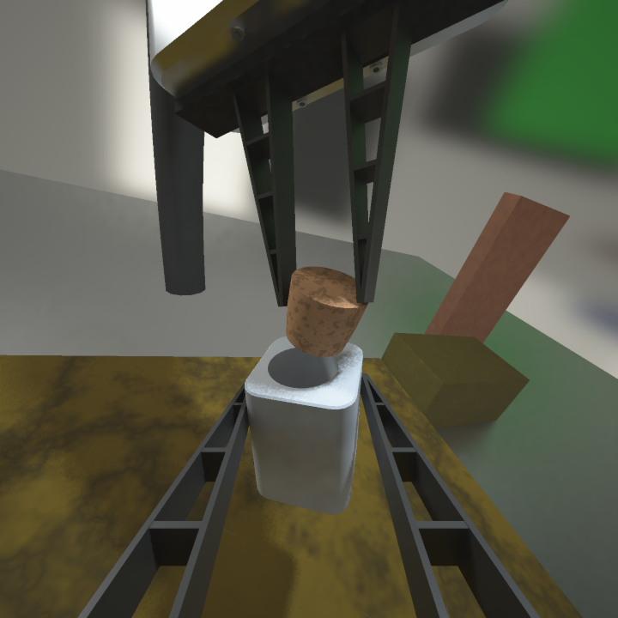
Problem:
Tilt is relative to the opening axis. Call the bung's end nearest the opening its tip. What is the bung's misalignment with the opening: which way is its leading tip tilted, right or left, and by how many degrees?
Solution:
Left, 14.0 degrees

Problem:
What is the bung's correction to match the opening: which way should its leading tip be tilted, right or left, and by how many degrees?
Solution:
Right, 14.0 degrees

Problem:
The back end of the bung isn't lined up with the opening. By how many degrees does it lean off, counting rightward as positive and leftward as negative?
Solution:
+14.0°

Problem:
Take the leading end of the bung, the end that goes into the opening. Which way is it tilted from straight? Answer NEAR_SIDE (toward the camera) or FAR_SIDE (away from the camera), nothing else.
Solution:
FAR_SIDE

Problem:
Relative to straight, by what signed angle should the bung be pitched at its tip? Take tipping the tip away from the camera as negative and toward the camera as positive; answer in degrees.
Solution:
+8.3°

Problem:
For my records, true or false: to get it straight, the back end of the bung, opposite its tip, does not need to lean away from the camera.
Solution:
False

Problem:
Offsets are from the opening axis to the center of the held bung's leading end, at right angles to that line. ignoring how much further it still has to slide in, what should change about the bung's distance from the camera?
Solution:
make it closer

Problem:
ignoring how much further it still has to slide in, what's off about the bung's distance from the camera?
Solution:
it's too far

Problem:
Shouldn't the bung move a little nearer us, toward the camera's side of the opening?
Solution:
Yes

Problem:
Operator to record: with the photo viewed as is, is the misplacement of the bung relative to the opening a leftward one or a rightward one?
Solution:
Rightward

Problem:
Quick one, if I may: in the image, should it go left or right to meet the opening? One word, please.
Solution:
left
